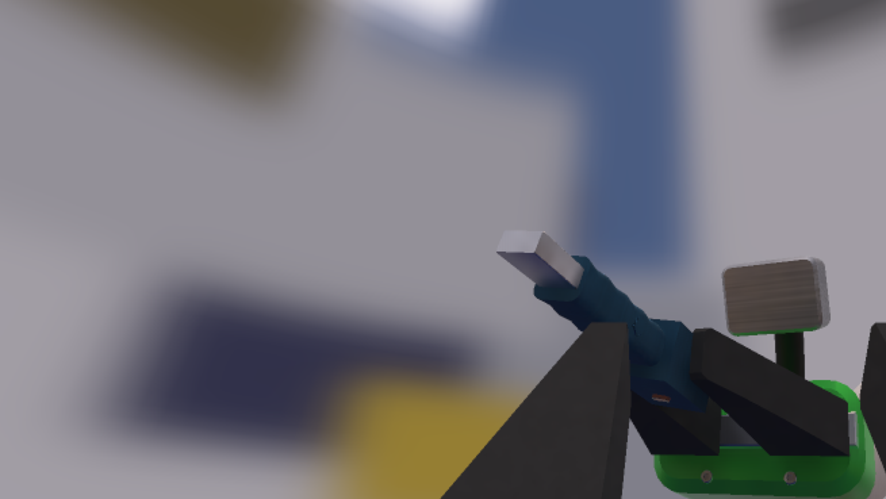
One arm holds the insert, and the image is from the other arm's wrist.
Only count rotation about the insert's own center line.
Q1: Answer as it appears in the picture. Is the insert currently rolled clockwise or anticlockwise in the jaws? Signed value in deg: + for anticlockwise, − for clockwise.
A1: -10

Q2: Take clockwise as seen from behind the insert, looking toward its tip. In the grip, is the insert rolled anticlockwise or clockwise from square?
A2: anticlockwise
